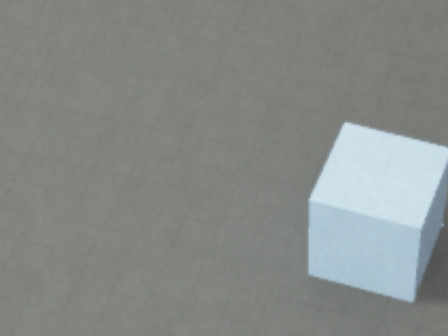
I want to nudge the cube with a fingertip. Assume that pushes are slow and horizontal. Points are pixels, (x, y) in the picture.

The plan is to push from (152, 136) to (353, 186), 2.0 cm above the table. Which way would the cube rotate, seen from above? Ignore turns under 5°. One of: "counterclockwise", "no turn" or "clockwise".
no turn
